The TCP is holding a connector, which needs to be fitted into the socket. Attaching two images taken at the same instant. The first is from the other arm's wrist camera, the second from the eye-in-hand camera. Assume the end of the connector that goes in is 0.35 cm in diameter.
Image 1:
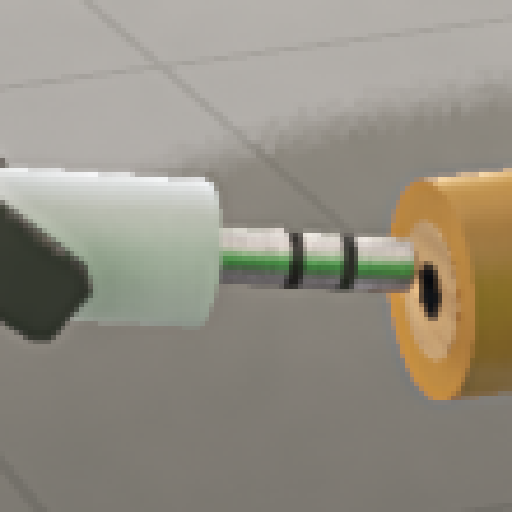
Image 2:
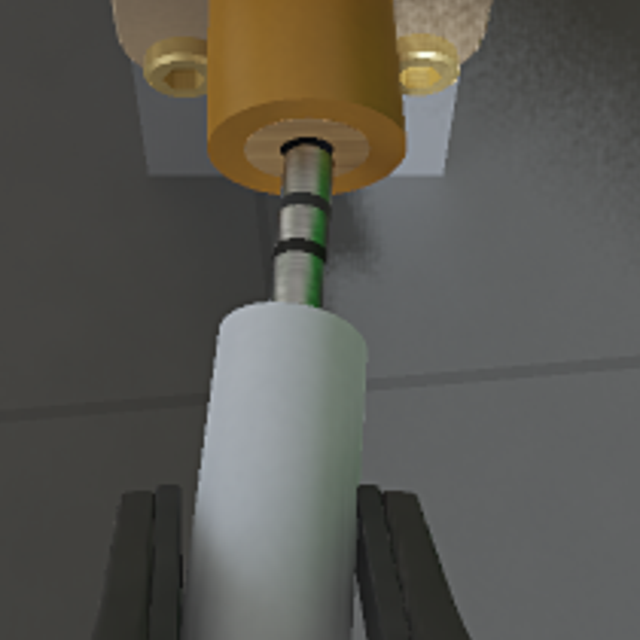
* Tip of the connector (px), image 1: [412, 267]
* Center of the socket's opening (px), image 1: [430, 290]
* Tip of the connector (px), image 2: [310, 155]
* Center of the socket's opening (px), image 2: [306, 149]
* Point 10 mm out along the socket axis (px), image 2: [312, 285]
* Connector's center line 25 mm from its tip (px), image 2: [275, 523]
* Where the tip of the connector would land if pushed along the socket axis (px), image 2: [309, 136]
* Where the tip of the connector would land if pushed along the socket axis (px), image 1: [433, 264]
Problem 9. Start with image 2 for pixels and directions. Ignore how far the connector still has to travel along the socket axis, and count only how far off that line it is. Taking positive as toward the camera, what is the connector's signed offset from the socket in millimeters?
+1.9 mm
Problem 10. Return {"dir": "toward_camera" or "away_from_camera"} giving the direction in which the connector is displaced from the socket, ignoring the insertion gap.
{"dir": "toward_camera"}
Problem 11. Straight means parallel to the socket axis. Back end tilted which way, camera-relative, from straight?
Toward the camera.
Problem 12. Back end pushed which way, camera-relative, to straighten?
Away from the camera.
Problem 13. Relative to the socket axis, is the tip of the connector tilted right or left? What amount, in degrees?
Right, 7°
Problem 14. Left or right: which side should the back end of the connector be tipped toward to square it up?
Right
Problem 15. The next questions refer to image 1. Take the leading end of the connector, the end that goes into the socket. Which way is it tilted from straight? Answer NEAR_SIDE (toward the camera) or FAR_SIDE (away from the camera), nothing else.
NEAR_SIDE
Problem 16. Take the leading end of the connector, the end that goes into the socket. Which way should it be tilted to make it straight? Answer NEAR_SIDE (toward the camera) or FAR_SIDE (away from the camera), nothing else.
FAR_SIDE
